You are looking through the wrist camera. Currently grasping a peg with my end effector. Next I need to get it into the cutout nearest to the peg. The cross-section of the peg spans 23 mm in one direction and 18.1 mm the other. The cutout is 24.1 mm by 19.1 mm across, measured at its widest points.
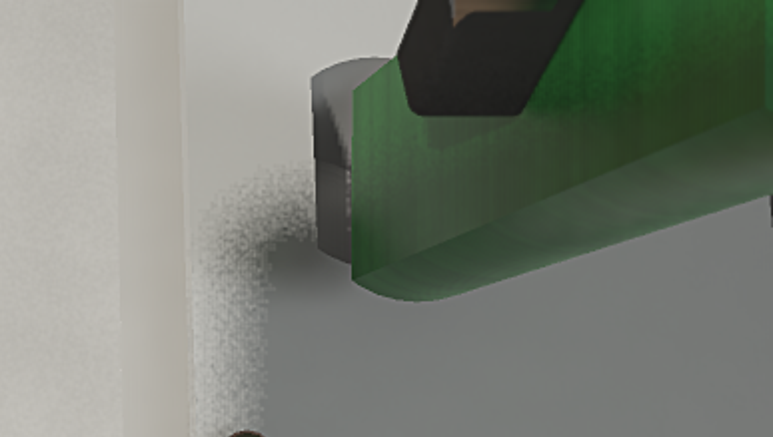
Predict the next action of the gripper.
Swing the peg's back end 2° left and 8° up in the image, pivoting on its tip. Move the peg 7 mm up in the image. Then guide it straight in.
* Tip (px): [417, 186]
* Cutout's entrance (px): [379, 162]
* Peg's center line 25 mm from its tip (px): [543, 118]
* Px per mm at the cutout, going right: 9.3
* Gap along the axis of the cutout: 11 mm
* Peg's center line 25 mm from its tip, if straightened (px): [529, 75]
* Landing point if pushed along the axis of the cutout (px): [381, 221]
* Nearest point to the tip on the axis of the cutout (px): [415, 122]
